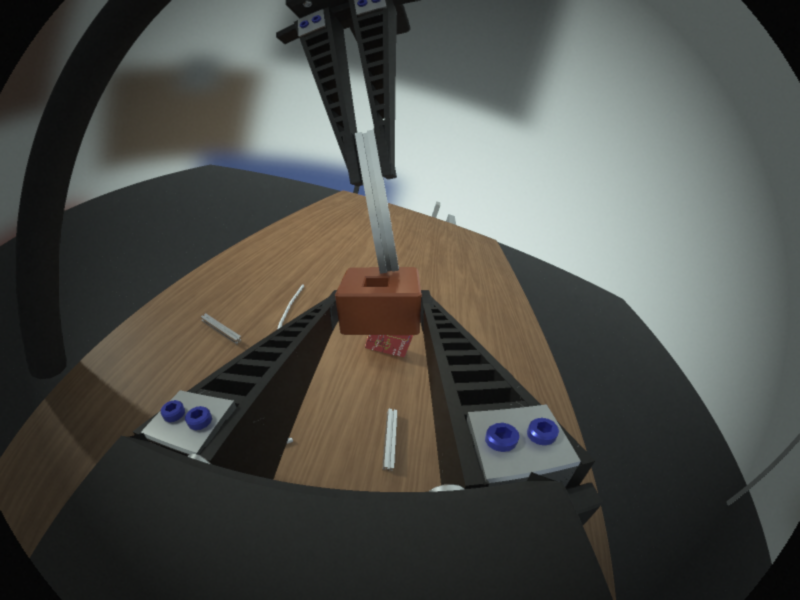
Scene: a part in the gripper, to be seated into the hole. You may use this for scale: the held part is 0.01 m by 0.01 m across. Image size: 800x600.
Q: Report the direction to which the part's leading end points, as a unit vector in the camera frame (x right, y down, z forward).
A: [0.17, 0.95, 0.25]

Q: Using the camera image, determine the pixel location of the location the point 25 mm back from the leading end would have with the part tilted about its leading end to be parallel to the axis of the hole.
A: (388, 224)

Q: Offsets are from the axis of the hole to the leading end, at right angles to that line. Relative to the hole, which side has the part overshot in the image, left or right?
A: Right

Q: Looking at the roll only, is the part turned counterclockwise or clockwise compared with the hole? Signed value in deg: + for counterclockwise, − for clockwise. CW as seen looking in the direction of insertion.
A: 2

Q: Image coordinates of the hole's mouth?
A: (376, 281)

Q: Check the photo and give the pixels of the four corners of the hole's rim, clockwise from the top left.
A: (365, 276), (388, 276), (387, 286), (363, 286)

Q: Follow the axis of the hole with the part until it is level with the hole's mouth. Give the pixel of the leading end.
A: (389, 274)

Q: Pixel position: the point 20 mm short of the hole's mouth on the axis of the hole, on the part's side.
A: (374, 243)

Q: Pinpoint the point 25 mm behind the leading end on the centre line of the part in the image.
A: (381, 224)

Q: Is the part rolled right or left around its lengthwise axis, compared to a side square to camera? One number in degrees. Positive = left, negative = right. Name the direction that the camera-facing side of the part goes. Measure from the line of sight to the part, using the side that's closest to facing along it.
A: 4

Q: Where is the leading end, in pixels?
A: (389, 270)

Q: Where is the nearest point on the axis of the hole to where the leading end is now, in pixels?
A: (376, 277)

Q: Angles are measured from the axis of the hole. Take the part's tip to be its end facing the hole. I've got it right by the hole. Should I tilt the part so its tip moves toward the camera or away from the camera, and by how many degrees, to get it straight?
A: Tip away from the camera, 14°

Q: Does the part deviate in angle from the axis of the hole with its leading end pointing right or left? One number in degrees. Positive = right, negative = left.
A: 9

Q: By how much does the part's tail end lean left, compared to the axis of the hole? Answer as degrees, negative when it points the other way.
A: 9

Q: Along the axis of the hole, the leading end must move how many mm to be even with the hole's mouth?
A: 2.2 mm

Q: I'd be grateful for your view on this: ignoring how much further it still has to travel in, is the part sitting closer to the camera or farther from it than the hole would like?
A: farther

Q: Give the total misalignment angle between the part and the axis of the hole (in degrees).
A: 16
